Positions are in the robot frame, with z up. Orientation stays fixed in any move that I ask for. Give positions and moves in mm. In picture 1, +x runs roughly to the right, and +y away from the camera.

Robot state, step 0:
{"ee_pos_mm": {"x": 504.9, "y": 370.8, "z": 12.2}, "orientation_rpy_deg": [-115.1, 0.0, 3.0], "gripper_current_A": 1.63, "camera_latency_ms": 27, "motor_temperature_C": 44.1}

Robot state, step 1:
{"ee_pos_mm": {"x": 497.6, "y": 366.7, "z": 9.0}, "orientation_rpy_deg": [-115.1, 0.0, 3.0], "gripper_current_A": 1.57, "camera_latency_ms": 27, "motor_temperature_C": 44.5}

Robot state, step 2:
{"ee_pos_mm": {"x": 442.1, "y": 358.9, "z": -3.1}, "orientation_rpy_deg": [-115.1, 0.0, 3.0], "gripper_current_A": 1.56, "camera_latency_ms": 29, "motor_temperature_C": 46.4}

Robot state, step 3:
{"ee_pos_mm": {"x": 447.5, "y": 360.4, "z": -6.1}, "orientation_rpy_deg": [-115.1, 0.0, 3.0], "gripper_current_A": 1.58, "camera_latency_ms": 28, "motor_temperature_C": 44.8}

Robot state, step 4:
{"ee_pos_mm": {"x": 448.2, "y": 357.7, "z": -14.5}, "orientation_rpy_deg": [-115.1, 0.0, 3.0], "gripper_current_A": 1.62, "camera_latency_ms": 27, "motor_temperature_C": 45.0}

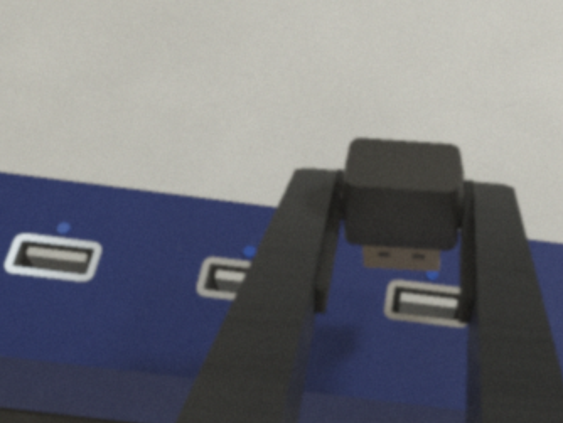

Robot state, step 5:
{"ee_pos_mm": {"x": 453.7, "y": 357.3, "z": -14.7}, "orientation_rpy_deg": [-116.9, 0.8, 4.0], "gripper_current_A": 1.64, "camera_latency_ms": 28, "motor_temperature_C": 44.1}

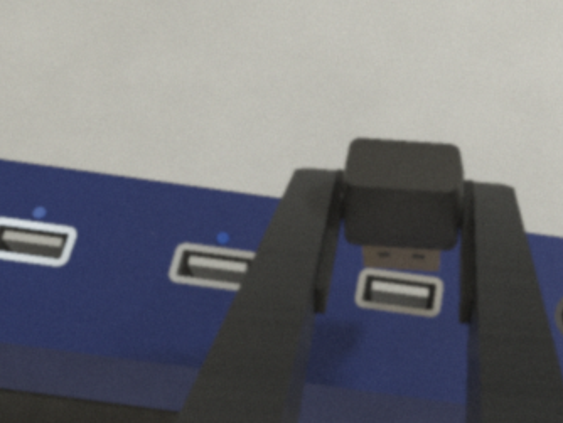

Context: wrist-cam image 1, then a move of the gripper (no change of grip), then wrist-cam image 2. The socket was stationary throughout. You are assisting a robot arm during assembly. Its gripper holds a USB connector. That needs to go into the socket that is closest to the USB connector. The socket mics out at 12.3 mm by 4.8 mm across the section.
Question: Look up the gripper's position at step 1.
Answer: {"x": 497.6, "y": 366.7, "z": 9.0}
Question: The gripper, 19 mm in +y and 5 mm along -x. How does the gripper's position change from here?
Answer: {"x": -5.0, "y": 19.0, "z": 0.0}
